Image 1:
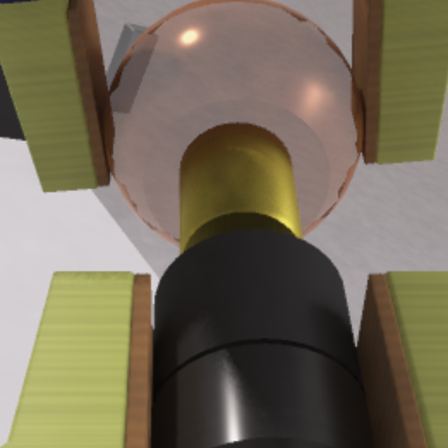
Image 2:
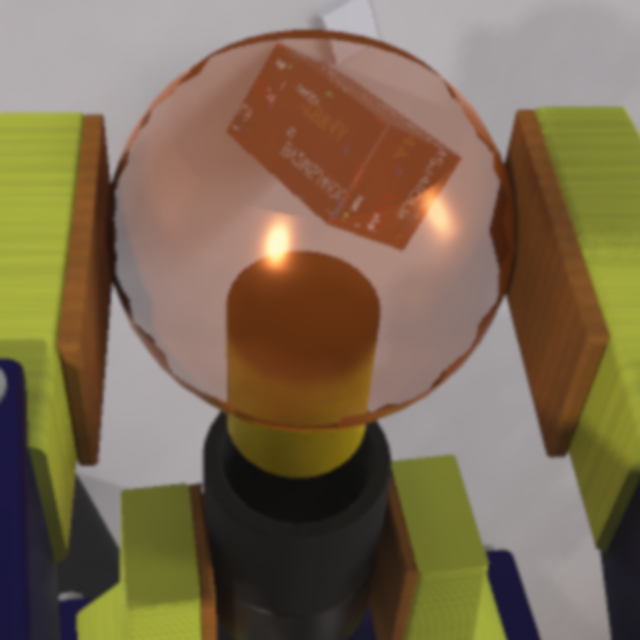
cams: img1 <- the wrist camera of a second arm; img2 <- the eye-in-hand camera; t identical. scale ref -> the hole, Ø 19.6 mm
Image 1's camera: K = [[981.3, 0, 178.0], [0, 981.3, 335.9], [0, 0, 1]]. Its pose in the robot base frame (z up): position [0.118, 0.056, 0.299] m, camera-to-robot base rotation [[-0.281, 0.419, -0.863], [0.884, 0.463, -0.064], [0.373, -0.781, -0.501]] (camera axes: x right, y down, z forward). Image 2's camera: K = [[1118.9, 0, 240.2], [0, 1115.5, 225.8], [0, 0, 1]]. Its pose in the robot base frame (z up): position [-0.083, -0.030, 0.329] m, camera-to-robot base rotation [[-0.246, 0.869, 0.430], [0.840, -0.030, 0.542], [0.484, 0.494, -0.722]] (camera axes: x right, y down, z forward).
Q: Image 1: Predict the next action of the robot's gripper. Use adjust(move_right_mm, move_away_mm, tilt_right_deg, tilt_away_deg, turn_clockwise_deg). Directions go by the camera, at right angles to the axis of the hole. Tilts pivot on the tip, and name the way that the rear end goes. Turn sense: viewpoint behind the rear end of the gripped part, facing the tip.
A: adjust(0.5, 0.6, 0, 0, 0)
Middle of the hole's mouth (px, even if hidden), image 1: [249, 304]
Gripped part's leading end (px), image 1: [242, 260]
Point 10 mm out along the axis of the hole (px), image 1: [245, 256]
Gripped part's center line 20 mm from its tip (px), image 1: [236, 178]
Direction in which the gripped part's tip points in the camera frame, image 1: [0.00, 0.68, -0.74]
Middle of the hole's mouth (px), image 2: [296, 454]
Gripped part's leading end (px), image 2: [295, 421]
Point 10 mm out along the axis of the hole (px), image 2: [299, 409]
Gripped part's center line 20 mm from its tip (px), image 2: [302, 316]
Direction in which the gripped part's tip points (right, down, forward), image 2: [0.00, 0.71, 0.70]
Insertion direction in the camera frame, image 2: [0.00, 0.71, 0.71]
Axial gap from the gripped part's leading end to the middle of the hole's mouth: 8.4 mm
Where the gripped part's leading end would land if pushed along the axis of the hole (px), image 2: [293, 458]
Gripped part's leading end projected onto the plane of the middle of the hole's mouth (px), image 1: [245, 301]
